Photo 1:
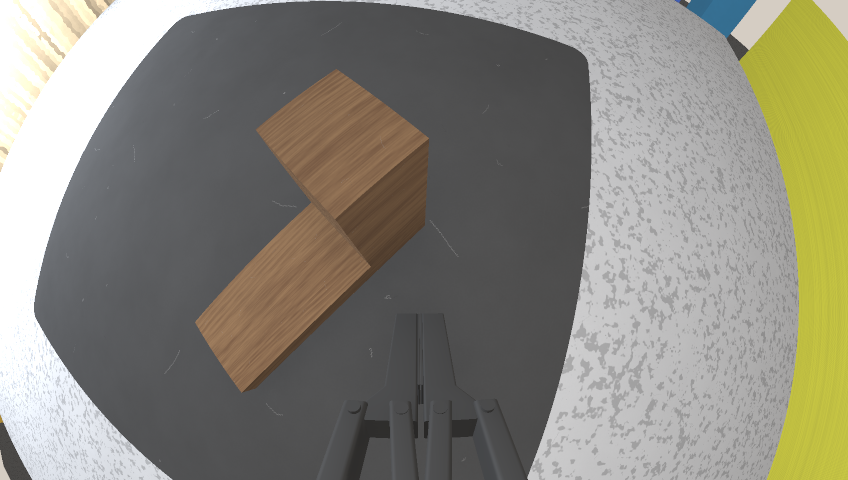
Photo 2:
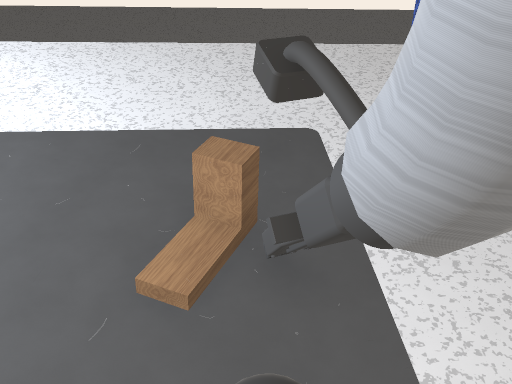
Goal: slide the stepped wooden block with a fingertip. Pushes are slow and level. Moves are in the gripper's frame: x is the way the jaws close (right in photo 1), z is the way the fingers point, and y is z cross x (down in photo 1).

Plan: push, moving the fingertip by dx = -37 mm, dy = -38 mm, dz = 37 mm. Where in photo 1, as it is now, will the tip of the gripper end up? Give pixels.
(343, 212)

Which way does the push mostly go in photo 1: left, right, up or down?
up

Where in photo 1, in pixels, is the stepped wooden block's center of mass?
(325, 228)

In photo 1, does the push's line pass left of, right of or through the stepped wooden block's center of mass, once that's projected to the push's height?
Right of it

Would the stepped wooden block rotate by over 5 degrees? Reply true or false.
true

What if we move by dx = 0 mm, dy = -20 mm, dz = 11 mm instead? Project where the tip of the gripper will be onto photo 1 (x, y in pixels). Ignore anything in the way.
(419, 273)

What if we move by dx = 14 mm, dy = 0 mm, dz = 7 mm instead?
(450, 313)

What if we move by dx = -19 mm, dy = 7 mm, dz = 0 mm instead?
(377, 336)
